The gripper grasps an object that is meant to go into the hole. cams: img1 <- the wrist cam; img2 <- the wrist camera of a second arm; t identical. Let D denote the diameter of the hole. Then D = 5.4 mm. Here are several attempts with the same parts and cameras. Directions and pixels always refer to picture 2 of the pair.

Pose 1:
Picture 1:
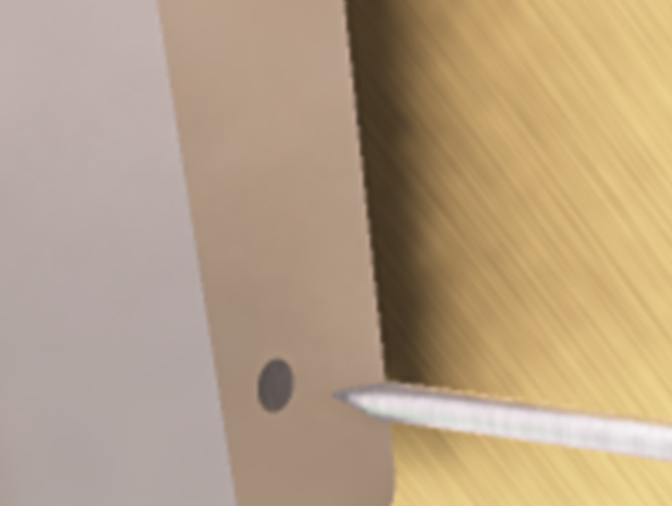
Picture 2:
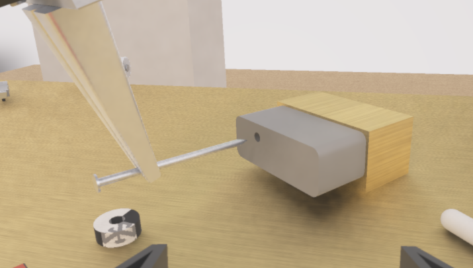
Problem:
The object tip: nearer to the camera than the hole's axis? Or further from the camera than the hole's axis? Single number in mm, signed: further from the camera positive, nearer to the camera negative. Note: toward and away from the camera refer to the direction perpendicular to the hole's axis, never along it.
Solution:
0

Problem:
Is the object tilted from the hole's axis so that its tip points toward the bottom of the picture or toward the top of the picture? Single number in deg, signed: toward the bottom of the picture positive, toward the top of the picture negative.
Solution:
0

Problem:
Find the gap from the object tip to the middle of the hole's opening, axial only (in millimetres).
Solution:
7 mm

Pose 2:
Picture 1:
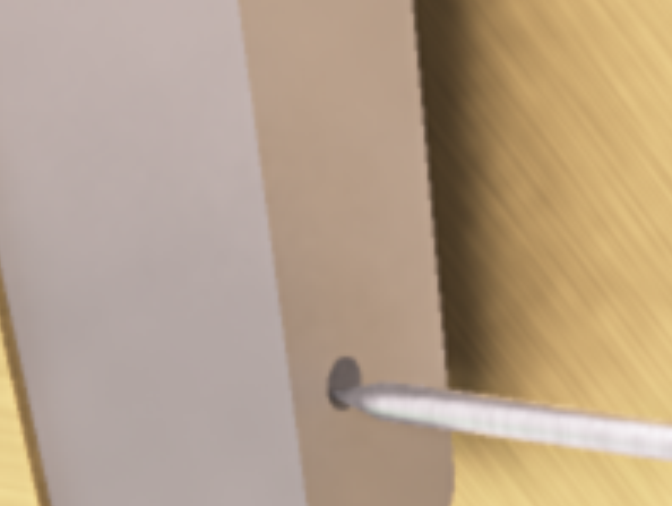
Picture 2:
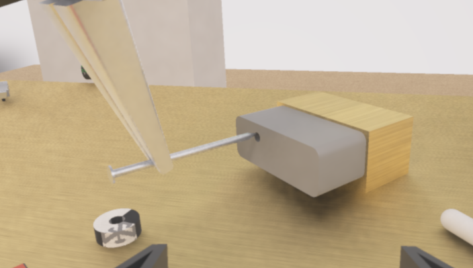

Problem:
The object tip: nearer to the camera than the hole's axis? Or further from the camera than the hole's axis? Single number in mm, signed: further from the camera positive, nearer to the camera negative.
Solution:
0

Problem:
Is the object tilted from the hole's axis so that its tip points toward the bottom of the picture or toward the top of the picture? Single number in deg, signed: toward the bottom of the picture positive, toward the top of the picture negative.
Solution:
0

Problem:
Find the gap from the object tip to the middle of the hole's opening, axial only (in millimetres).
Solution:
0 mm

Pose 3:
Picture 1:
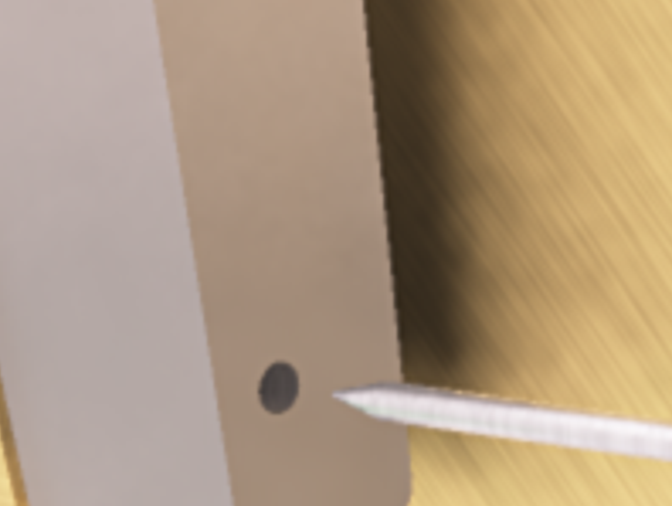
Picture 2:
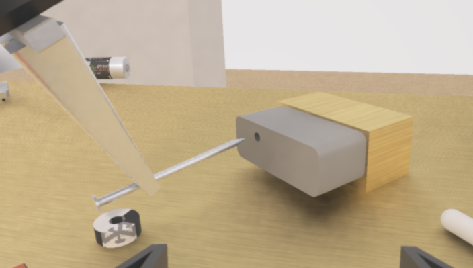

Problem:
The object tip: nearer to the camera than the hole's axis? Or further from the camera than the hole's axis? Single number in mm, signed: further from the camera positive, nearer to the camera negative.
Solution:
-2

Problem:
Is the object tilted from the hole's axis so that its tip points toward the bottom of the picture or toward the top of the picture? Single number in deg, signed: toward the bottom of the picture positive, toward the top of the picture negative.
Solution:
-7

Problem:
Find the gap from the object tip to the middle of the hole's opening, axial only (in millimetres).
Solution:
9 mm

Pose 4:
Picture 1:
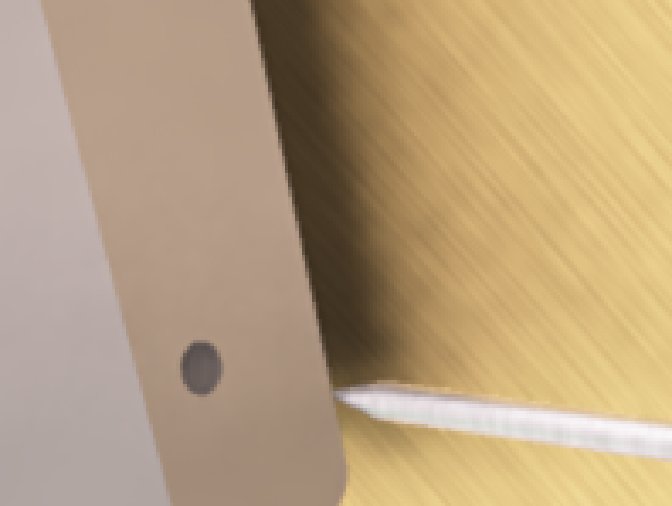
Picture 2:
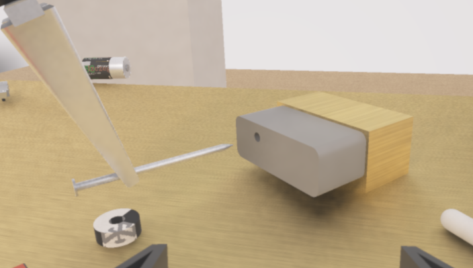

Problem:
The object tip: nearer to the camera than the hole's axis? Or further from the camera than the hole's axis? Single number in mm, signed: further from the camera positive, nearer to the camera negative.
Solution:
3

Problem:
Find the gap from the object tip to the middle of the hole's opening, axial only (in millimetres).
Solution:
14 mm

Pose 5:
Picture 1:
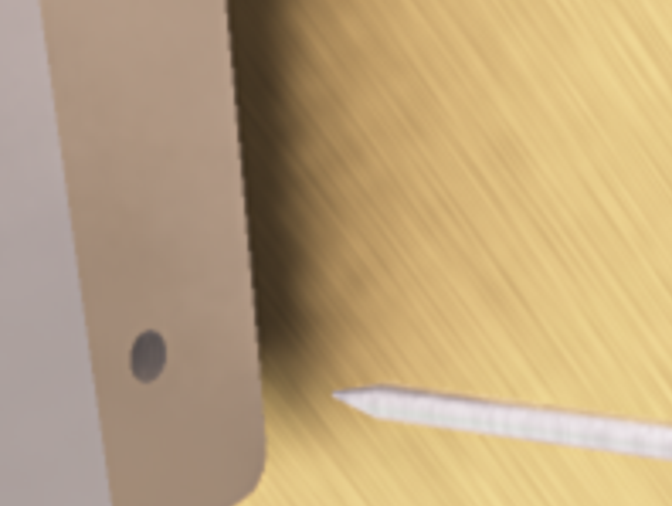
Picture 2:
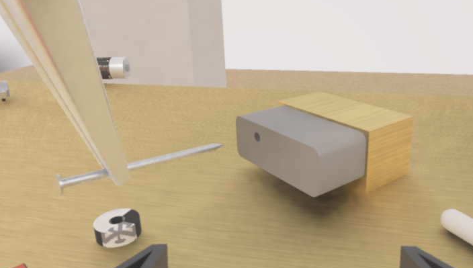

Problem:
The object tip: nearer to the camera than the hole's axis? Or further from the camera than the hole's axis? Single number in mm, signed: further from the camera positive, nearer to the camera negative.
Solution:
0

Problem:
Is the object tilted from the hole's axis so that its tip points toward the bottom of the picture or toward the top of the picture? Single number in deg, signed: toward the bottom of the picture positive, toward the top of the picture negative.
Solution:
2

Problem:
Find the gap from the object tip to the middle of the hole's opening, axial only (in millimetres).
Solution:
22 mm
